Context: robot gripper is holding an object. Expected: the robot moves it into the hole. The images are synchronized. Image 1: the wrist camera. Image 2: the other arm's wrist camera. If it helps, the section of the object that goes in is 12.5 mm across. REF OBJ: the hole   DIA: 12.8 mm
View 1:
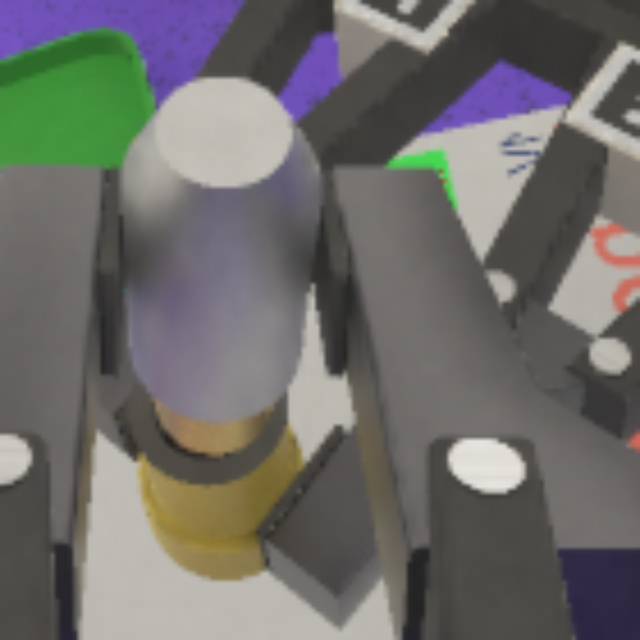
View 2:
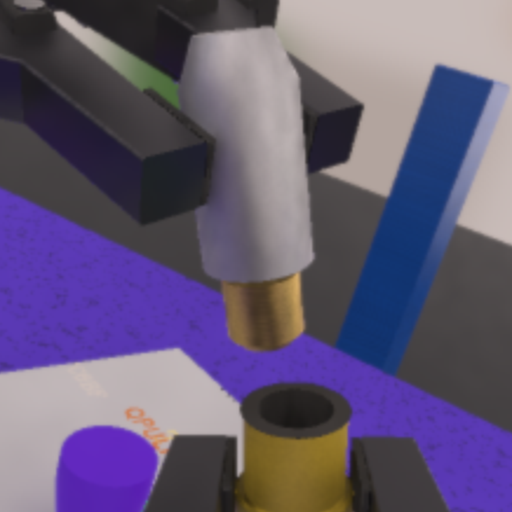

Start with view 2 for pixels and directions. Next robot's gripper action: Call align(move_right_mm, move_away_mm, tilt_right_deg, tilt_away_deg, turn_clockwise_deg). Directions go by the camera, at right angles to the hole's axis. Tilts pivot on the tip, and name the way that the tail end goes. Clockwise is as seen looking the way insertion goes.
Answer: align(4.9, -3.2, 6, 3, 0)
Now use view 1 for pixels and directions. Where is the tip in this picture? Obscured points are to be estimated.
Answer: (212, 404)
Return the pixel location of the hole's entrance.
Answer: (207, 406)
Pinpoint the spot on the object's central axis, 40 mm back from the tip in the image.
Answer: (220, 186)
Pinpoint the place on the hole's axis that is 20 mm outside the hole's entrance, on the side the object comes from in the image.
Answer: (188, 312)
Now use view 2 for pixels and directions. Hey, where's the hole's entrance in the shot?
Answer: (295, 408)
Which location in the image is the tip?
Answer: (267, 339)
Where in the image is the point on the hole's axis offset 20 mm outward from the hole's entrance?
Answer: (298, 295)
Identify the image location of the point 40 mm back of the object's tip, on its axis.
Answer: (238, 90)
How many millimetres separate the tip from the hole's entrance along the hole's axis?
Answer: 11 mm
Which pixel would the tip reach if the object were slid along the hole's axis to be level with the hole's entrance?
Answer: (266, 398)
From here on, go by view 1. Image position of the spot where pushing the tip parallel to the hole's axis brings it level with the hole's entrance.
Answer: (222, 452)
